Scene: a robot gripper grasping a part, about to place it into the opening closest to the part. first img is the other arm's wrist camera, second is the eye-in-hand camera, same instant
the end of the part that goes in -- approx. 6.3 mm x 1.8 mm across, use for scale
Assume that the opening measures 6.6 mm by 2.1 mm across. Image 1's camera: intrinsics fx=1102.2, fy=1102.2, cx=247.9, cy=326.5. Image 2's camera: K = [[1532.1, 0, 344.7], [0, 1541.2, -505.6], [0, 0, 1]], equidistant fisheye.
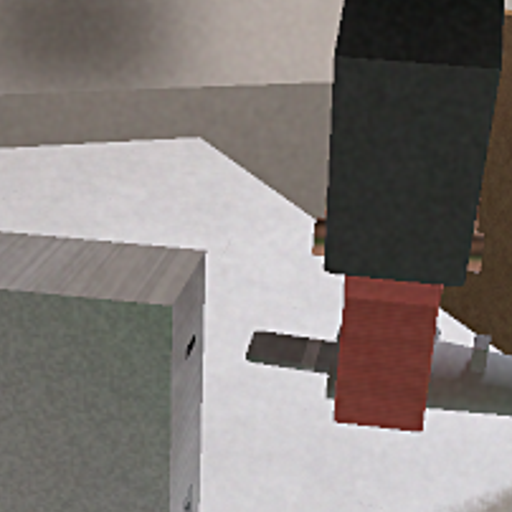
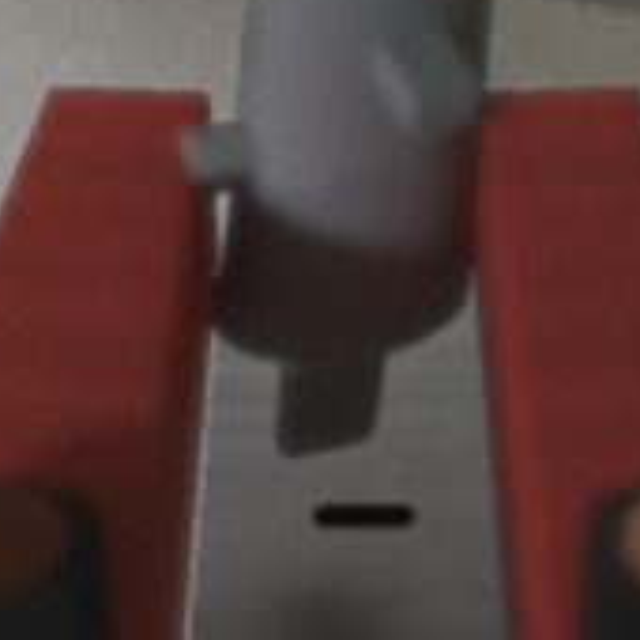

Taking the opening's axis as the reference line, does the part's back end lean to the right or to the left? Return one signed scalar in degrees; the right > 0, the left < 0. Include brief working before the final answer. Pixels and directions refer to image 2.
Tip at (323, 441)
30 mm back along its center line: (372, 69)
If it were straight, that would be at (318, 74)
The difference has a component of 53.5 px to the right
At about 20.77 px/mm, that's 53.5 / 20.77 = 2.6 mm
Its back end leans asin(2.6 / 30) = 5° that way, so its tip points to the left
So: 5

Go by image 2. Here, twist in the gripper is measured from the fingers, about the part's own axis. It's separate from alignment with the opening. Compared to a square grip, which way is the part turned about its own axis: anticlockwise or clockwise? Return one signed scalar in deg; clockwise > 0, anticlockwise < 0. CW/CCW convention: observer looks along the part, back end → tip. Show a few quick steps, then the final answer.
Across its tip, its midline runs from (280, 451) to (366, 431)
Square in the fingers, that would run from (277, 438) to (369, 443)
So it's rolled about 20° anticlockwise
So: -20

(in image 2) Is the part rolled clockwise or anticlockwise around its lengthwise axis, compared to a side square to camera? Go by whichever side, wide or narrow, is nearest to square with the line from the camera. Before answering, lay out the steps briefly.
Across its tip, its midline runs from (280, 451) to (366, 431)
Square to the camera, that would run from (277, 435) to (369, 446)
So it's rolled about 25° anticlockwise
So: anticlockwise

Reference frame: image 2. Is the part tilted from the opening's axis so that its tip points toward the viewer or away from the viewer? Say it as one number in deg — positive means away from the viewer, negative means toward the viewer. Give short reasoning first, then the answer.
If it were straight, the part would be seen about 36° from end-on
It's seen about 37° from end-on
Its back end leans 37 - 36 = 1° away from the viewer, so its tip points toward the viewer
So: -1

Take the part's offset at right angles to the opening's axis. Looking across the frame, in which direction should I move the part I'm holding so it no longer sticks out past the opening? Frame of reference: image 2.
To the right.

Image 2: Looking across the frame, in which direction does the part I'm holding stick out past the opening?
To the left.

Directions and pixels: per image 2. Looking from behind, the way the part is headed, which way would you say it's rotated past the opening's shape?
Counterclockwise.

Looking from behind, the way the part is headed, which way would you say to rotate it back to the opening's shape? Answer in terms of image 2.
Clockwise.
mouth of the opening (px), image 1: (190, 346)
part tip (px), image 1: (250, 345)
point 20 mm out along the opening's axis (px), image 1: (322, 360)
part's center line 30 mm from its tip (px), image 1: (449, 376)
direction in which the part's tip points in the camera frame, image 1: [-0.97, -0.15, 0.20]
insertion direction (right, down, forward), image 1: [-0.99, -0.10, 0.13]
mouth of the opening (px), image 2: (363, 516)
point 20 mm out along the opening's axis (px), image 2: (366, 323)
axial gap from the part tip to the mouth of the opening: 8.7 mm
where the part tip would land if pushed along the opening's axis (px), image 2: (325, 517)
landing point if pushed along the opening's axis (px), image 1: (193, 339)
